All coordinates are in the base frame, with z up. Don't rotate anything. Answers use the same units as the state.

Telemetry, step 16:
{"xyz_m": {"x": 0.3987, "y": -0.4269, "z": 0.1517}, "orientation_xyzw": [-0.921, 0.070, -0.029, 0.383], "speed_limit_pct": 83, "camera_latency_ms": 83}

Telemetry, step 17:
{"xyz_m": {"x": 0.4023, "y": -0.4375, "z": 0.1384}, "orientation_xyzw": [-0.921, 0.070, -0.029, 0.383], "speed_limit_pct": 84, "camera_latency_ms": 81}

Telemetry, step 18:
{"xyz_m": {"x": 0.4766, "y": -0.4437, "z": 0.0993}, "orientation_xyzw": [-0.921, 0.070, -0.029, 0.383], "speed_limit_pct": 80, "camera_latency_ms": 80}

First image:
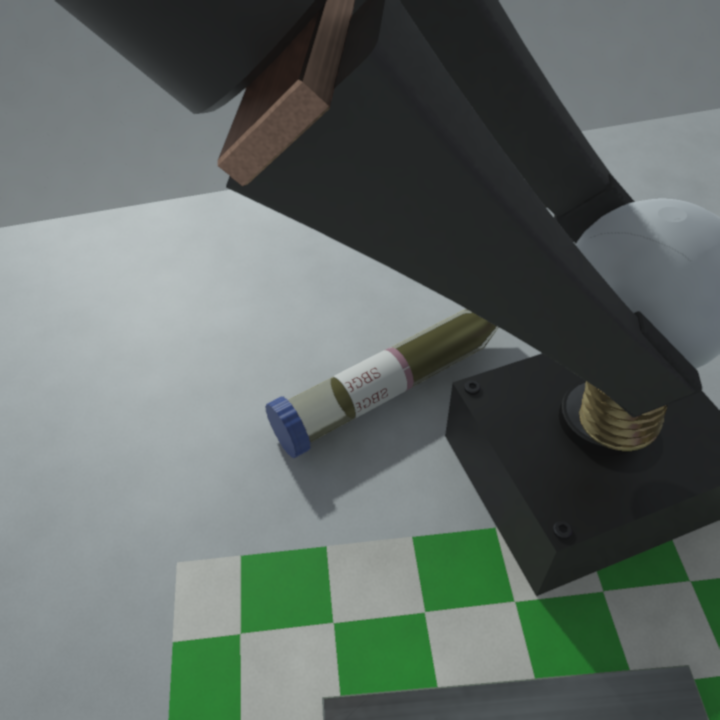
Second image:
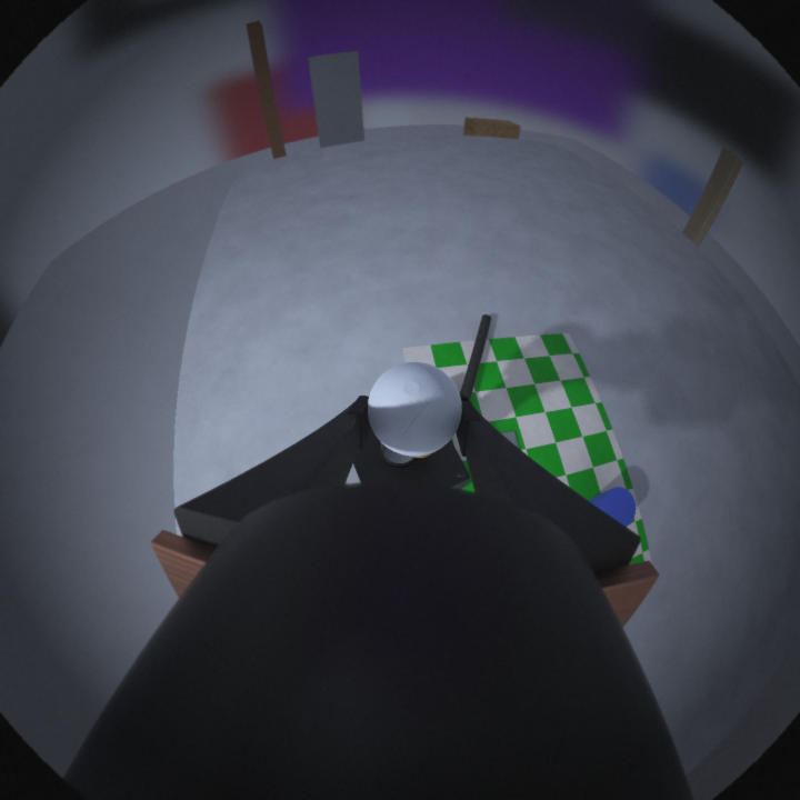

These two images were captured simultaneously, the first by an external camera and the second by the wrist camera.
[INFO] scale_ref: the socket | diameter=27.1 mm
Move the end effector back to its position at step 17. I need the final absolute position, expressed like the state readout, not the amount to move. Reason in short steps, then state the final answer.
Now at {"x": 0.4766, "y": -0.4437, "z": 0.0993}
Move by {"x": -0.0743, "y": 0.0062, "z": 0.0391}
x: 0.4766 - 0.0743 = 0.4023
y: -0.4437 + 0.0062 = -0.4375
z: 0.0993 + 0.0391 = 0.1384
=> {"x": 0.4023, "y": -0.4375, "z": 0.1384}

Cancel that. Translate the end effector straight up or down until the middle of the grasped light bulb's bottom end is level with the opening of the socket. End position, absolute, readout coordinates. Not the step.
{"x": 0.4766, "y": -0.4437, "z": 0.0861}
